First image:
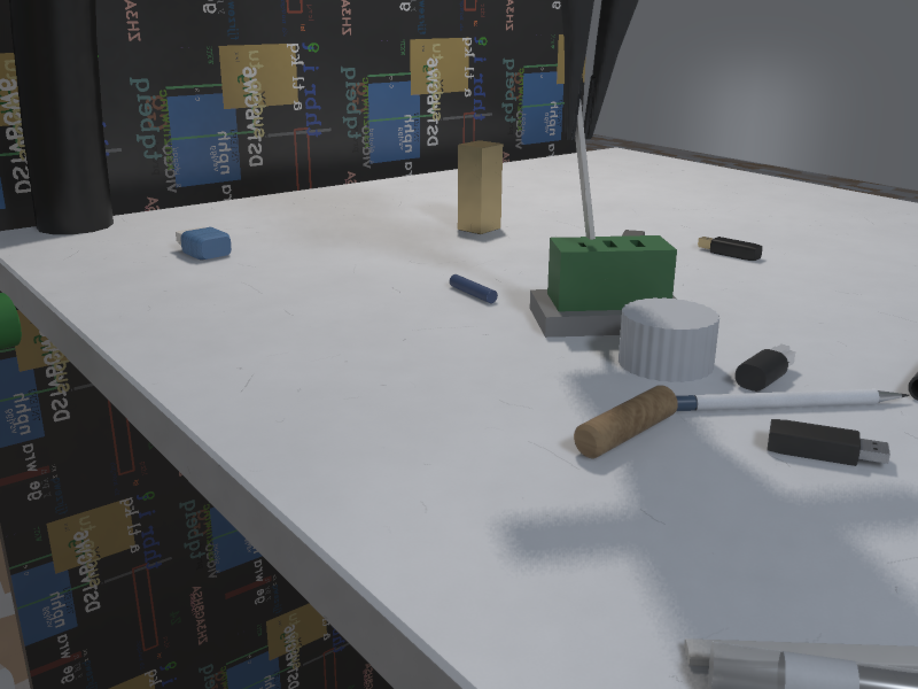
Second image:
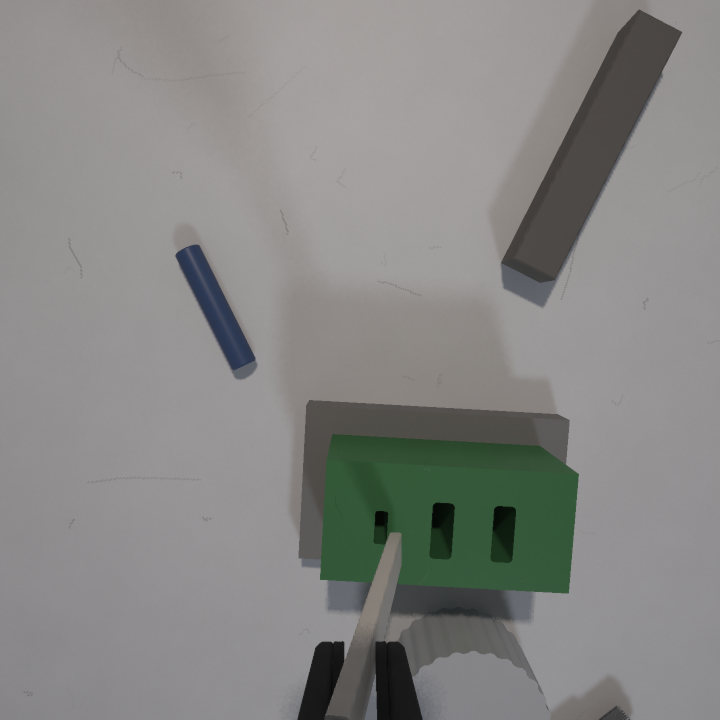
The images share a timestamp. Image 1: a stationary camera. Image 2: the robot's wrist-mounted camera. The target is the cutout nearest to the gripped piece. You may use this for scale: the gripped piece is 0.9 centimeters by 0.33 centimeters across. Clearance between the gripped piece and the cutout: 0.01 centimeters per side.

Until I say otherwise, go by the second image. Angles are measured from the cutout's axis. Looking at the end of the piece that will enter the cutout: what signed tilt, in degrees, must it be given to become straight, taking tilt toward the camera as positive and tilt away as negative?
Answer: 5°

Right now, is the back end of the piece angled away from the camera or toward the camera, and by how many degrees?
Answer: Toward the camera, 5 degrees

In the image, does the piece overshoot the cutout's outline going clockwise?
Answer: No.

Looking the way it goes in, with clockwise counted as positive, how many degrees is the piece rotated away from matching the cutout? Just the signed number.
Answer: -3

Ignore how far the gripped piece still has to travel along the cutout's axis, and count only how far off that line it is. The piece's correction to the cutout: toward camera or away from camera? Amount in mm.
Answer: Toward camera, 4.5 mm.

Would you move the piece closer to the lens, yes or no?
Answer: Yes

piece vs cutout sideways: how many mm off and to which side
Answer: 3.1 mm, right

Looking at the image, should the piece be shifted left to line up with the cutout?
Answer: Yes

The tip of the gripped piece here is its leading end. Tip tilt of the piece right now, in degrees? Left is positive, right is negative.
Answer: -8°
